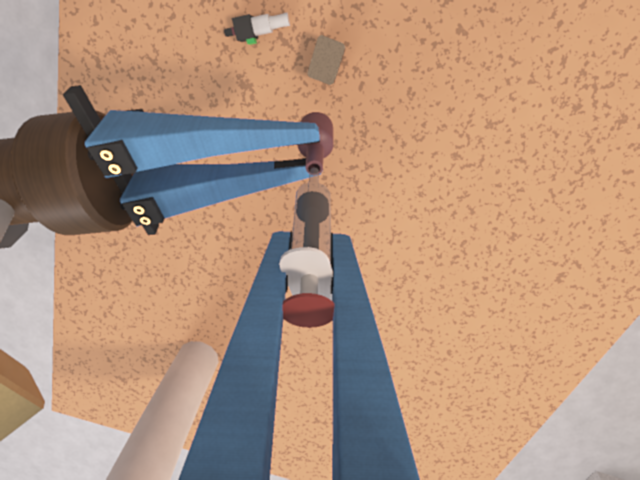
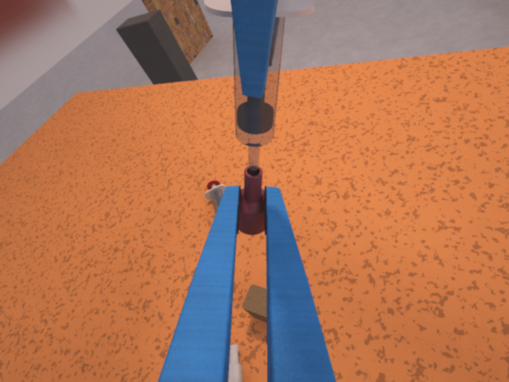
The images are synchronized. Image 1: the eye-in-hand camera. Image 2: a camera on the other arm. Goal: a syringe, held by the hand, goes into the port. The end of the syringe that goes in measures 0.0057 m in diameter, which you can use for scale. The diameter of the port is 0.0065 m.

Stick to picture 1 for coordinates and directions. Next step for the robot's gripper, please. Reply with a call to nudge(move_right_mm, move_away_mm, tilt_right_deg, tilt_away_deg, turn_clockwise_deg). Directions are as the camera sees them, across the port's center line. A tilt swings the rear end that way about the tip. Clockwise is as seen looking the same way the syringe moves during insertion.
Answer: nudge(0.0, 0.0, 0, 0, 0)
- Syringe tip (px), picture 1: [314, 171]
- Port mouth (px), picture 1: [314, 168]
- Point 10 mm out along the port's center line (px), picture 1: [313, 180]
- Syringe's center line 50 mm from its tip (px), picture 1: [311, 241]
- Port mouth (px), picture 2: [253, 171]
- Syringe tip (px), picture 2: [253, 167]
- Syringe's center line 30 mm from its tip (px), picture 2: [255, 114]
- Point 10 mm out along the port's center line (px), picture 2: [254, 155]
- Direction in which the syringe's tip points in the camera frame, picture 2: [-0.03, 0.66, 0.75]
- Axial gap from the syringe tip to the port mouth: 2.5 mm
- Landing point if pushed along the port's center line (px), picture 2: [253, 171]
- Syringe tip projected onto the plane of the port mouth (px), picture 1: [314, 168]
